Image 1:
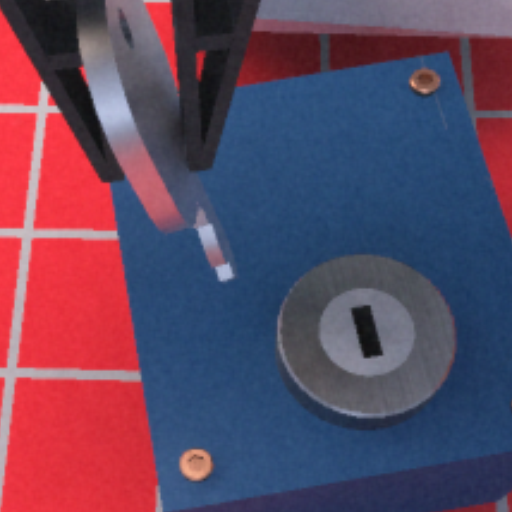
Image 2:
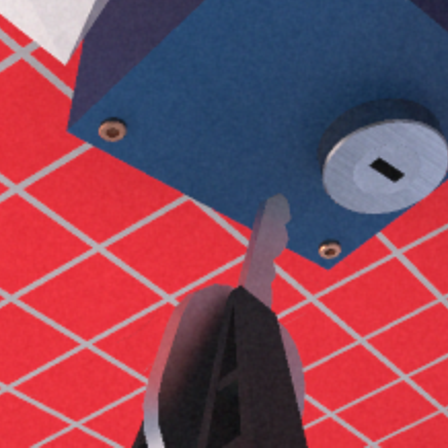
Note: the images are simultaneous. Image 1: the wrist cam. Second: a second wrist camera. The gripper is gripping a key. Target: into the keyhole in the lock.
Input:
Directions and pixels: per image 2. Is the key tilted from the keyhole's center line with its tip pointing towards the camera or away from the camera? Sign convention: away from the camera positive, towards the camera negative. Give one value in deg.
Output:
0
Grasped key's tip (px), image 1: (230, 274)
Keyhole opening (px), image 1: (366, 331)
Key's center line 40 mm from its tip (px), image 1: (120, 50)
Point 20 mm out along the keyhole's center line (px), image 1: (393, 259)
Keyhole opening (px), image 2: (387, 170)
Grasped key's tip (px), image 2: (279, 197)
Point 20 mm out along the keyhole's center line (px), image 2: (415, 264)
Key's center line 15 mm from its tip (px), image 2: (261, 272)
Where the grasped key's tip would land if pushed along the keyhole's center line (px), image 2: (279, 195)
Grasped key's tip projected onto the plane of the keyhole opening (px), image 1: (230, 276)

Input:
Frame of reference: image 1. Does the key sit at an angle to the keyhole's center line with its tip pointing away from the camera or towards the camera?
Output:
Towards
